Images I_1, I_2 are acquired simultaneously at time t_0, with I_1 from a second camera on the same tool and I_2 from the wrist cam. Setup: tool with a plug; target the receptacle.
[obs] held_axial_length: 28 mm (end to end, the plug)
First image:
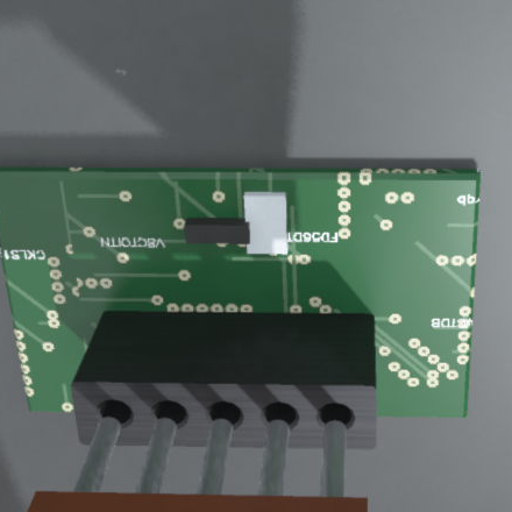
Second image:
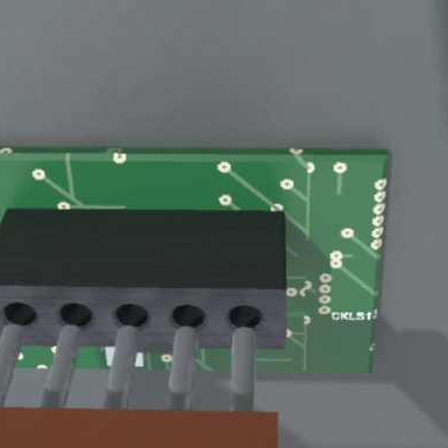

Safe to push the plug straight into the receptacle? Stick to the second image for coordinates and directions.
Yes. It's lined up and straight, so push it straight in.
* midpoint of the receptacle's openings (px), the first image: (224, 416)
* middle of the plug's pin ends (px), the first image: (221, 427)
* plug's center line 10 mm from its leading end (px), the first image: (210, 485)
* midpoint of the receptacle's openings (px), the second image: (131, 318)
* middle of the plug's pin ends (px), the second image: (129, 333)
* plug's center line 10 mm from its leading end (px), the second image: (117, 396)
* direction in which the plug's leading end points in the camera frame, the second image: [0.03, -0.45, 0.89]
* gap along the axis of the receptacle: 2.5 mm
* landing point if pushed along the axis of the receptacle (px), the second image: (131, 319)
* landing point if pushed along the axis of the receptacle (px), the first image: (224, 414)
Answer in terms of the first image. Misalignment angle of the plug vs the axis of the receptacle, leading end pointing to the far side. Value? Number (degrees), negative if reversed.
0
